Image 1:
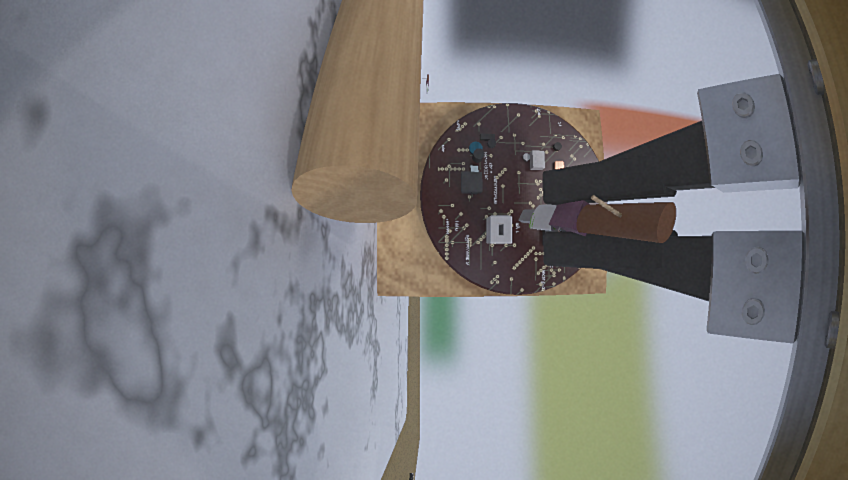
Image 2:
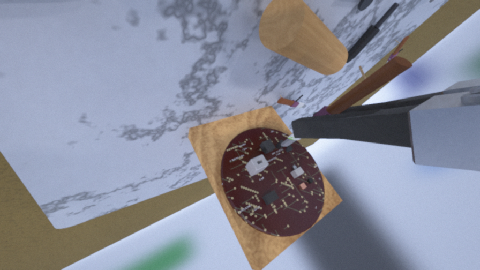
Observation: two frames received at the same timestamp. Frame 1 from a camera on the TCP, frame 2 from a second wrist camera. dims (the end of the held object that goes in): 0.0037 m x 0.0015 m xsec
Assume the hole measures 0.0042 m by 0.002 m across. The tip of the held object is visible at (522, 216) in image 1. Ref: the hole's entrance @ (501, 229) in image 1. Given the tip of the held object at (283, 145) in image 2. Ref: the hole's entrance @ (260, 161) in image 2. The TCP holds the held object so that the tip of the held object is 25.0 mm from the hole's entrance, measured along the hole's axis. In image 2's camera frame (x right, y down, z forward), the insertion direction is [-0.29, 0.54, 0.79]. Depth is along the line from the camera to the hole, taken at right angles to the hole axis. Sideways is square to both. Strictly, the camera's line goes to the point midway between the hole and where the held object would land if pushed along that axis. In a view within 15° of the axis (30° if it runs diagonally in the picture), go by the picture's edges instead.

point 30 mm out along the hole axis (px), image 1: (517, 226)
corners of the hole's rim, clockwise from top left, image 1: (498, 224), (503, 224), (503, 235), (498, 235)
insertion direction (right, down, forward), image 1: [0.05, 0.00, 1.00]
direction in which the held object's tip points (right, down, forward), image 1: [-0.08, -0.07, 0.99]
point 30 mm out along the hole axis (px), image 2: (280, 138)
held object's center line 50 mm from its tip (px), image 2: (360, 91)
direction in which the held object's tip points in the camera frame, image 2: [-0.29, 0.40, 0.87]
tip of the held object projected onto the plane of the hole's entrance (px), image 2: (266, 163)
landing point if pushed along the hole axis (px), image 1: (508, 220)
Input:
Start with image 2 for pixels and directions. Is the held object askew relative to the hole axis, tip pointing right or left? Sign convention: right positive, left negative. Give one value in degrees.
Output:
-6
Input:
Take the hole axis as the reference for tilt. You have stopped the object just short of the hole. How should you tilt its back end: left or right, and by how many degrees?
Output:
Left, 6°
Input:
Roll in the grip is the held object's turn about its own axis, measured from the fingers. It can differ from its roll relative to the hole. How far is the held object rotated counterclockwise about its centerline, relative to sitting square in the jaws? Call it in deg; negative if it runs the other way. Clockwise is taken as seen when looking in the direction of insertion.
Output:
-26
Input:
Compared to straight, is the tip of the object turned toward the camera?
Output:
No
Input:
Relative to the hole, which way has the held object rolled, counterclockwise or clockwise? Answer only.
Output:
clockwise
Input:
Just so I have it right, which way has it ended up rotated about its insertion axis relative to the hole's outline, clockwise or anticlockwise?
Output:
Clockwise
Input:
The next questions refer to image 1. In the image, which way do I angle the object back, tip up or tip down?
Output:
Tip down
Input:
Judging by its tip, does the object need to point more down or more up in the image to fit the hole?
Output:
down
